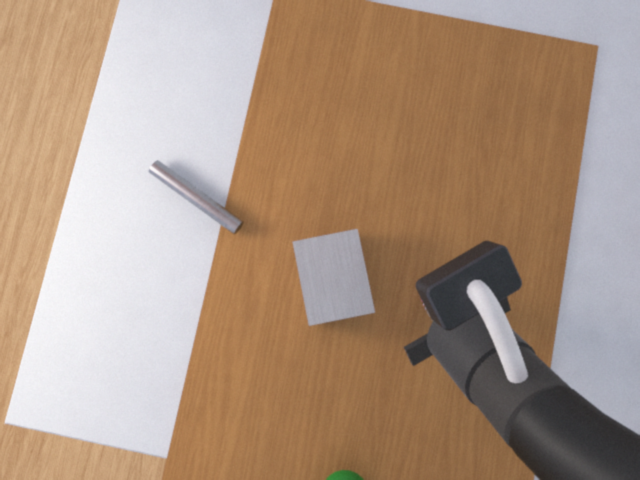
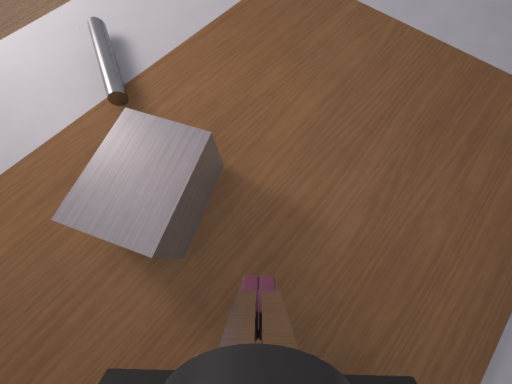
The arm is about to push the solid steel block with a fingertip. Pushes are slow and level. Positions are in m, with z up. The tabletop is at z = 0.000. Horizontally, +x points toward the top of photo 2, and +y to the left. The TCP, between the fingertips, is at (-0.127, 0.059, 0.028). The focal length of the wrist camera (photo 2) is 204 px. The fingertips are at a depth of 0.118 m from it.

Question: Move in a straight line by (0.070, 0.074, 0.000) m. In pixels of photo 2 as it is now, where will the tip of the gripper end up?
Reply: (151, 177)

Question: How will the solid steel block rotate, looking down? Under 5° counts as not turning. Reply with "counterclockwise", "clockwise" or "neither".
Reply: neither

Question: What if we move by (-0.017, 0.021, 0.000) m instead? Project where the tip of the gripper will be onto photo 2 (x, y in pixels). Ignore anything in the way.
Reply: (220, 321)

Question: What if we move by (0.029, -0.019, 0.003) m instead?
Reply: (290, 236)
